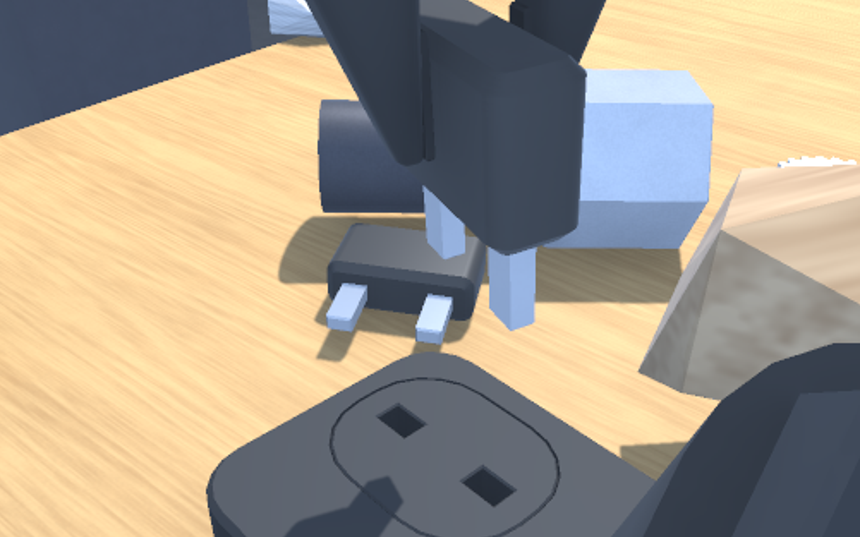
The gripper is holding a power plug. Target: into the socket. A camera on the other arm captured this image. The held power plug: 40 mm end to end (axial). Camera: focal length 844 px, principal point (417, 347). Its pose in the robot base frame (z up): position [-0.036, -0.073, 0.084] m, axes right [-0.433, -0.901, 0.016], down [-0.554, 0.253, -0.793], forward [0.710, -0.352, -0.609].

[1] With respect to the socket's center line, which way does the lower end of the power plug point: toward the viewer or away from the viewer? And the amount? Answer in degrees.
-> Away, 1°
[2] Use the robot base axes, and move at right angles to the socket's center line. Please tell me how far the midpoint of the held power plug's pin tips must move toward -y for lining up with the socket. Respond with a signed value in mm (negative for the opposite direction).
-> -5.7
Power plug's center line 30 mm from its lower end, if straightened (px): (490, 95)
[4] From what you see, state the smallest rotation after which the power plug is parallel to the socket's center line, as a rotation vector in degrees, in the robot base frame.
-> [5, -1, 0]
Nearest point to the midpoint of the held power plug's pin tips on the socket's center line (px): (450, 296)
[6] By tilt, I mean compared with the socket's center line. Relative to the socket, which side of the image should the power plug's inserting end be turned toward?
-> Left
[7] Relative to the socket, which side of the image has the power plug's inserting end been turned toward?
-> Right
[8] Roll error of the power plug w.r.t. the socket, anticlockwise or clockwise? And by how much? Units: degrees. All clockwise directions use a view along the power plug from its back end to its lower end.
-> Clockwise, 19°
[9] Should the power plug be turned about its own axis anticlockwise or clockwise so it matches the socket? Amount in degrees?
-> Anticlockwise, 19°
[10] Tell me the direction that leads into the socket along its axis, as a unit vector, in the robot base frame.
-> [0.00, 0.00, -1.00]
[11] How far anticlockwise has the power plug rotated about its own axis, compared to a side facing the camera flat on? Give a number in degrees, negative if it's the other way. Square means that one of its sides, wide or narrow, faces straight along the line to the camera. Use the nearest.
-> +27
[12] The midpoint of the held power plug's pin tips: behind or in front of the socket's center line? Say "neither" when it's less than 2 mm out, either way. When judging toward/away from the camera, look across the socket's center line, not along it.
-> Behind
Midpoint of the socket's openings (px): (442, 451)
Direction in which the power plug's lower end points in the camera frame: [0.07, 0.78, 0.62]
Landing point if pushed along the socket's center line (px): (466, 435)
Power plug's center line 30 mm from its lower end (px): (471, 97)
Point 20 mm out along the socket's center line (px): (447, 363)
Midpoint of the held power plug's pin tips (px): (476, 281)
